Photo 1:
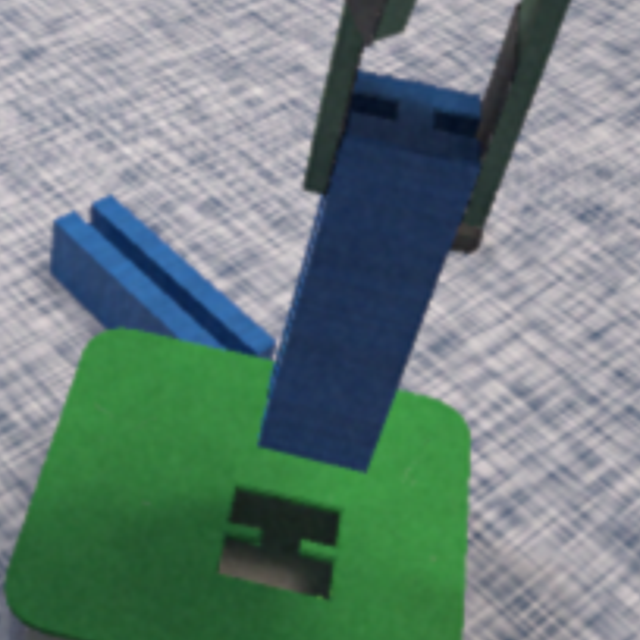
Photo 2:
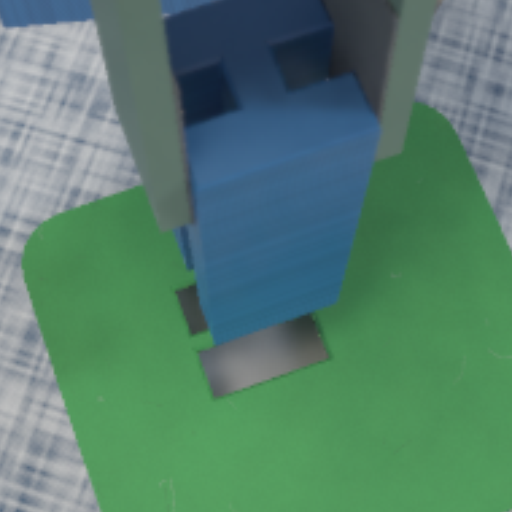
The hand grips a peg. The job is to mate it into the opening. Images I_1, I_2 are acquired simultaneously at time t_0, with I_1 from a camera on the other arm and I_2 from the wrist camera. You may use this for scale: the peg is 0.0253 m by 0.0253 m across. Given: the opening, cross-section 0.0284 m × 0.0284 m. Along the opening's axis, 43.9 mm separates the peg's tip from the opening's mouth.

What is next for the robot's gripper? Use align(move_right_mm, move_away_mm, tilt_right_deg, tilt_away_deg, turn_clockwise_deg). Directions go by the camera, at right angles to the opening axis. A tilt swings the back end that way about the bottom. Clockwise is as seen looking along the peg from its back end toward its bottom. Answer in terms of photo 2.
align(-0.8, 2.3, 0, 3, 0)
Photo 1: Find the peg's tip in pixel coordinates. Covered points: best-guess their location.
(316, 423)
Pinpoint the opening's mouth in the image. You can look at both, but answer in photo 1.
(281, 539)
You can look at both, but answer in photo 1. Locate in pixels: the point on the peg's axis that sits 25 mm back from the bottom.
(341, 346)
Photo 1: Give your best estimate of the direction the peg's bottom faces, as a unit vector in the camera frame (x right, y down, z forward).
[-0.11, 0.73, 0.67]
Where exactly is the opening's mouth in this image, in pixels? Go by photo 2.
(251, 321)
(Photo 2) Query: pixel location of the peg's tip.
(254, 267)
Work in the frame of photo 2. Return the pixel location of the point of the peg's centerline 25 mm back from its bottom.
(254, 226)
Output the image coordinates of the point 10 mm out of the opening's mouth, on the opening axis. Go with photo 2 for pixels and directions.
(250, 308)
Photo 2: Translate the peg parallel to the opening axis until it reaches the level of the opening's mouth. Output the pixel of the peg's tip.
(254, 331)
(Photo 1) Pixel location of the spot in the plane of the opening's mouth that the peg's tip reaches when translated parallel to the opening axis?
(283, 532)
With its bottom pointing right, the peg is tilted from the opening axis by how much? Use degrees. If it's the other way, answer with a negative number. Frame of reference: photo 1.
-1
